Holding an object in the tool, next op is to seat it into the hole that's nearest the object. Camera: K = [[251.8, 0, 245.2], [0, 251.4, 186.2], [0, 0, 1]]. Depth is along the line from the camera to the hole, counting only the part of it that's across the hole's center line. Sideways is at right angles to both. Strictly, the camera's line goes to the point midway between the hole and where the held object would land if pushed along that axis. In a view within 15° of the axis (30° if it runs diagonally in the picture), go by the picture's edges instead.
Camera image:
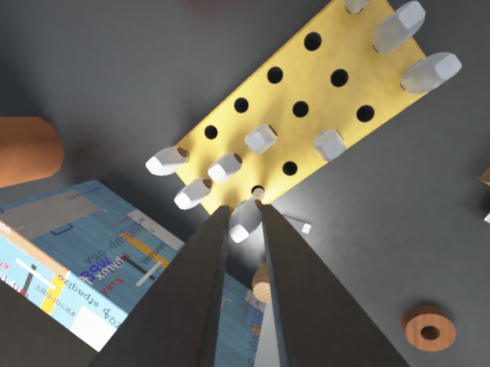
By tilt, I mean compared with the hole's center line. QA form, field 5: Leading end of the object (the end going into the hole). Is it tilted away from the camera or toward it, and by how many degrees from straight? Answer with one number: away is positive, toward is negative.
-5°
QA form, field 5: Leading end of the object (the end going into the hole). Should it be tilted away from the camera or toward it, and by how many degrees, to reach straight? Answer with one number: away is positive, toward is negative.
5°
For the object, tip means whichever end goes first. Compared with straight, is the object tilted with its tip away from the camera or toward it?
It's tilted with its tip toward the camera.
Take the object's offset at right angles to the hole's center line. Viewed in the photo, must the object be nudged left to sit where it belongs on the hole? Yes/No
Yes
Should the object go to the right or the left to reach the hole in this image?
The left
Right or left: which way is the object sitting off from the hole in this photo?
right
